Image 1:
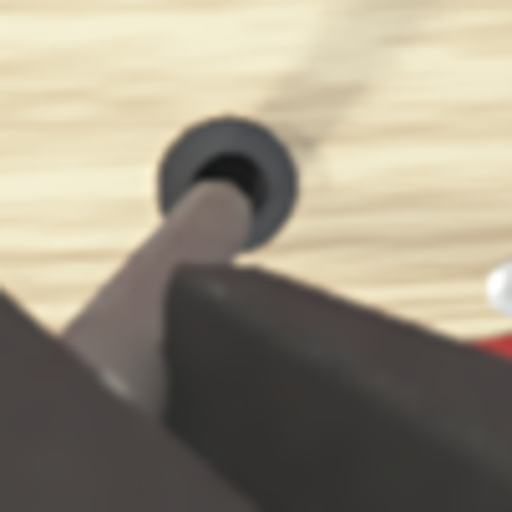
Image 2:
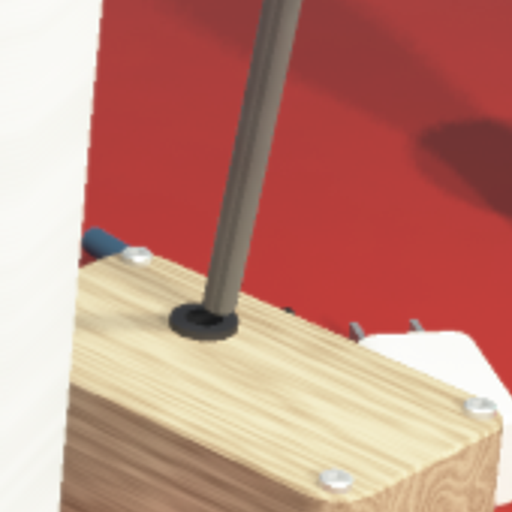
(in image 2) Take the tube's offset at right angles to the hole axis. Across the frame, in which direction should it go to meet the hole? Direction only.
left
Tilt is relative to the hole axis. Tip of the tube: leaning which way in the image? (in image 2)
Left
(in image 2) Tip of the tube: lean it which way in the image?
Right
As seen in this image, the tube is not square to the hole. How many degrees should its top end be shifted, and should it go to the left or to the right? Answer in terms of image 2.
5.2 degrees, to the left
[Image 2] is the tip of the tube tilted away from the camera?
yes
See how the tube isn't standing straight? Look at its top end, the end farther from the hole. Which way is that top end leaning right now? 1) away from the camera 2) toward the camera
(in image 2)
2
